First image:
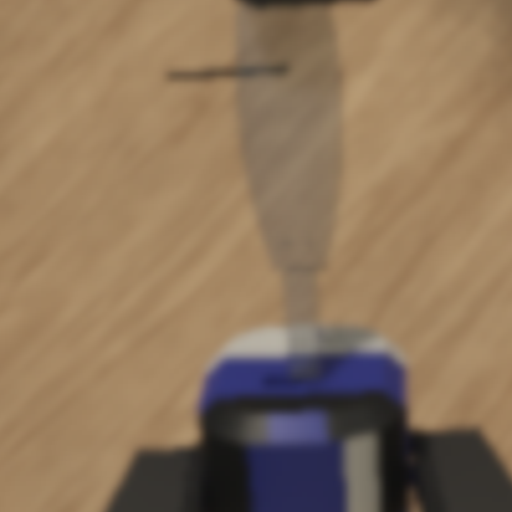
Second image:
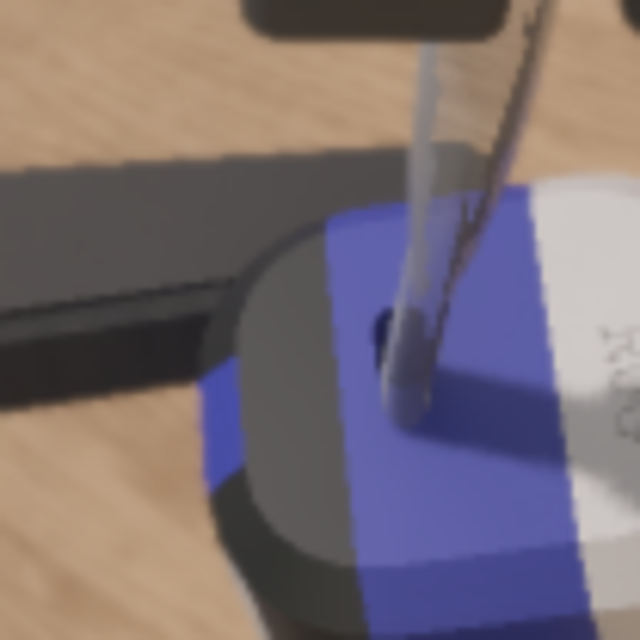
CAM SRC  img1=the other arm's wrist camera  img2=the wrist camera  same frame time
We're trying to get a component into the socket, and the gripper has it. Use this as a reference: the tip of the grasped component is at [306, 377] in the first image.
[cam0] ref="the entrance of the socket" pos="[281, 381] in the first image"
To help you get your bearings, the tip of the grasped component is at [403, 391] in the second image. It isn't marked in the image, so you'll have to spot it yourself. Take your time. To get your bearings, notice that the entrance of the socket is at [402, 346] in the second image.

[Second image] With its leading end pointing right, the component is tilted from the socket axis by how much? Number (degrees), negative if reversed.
-16
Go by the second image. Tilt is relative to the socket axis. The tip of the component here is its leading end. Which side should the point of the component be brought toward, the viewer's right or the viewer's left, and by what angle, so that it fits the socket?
The viewer's right, 16°
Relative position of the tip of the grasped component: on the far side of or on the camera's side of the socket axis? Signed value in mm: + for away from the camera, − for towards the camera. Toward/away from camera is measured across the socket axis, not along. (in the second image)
-2.6
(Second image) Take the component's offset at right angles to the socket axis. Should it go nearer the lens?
No
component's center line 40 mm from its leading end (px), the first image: [283, 15]
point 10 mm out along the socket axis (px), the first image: [275, 299]
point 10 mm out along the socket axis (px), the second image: [365, 235]
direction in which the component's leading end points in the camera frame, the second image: [0.00, 0.64, 0.77]
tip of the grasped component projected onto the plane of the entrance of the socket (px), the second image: [405, 396]
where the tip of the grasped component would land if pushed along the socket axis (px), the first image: [306, 380]
